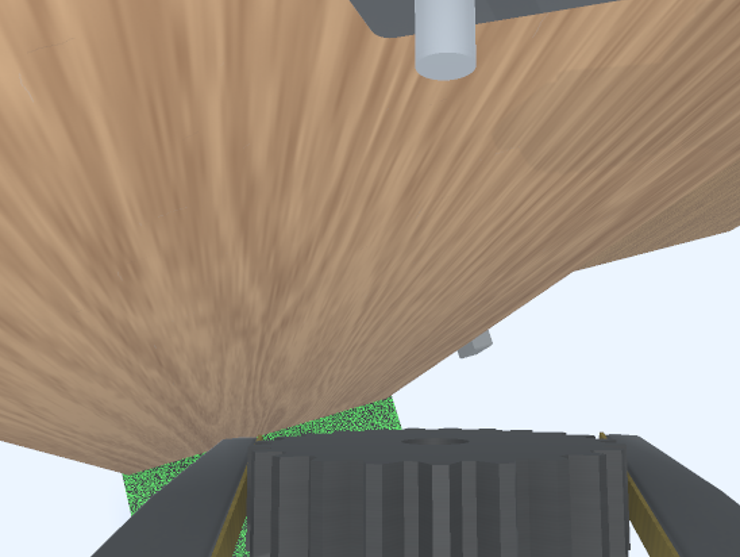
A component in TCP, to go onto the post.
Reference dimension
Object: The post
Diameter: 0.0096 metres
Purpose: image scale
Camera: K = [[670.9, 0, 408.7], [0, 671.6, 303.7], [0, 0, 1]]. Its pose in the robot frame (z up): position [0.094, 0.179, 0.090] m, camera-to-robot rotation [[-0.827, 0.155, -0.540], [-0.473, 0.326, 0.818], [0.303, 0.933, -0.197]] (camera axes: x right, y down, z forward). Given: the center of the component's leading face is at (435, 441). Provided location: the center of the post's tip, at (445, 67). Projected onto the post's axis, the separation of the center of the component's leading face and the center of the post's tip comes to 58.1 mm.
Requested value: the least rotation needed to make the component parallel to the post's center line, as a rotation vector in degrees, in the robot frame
[0, 0, 0]
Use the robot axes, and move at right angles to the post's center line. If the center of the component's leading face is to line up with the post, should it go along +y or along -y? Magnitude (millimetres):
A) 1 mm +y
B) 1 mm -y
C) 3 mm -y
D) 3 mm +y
D
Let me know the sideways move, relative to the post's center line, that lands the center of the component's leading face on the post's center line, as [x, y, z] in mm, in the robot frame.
[-4.3, 2.6, 0.3]
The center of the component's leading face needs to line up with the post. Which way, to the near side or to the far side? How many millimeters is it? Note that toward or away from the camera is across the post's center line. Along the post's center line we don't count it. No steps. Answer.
5 mm to the far side
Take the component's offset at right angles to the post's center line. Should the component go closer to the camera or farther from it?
Farther
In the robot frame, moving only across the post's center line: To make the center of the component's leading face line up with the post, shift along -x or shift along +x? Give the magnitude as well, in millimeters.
4 mm -x
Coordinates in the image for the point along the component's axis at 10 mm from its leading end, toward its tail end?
(435, 513)
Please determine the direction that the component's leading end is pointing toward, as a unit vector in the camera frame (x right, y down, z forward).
[-0.01, -0.99, 0.11]
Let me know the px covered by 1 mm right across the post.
6.3
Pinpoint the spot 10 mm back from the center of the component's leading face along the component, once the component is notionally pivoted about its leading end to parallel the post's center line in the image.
(435, 513)
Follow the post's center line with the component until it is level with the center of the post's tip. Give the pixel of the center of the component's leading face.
(431, 53)
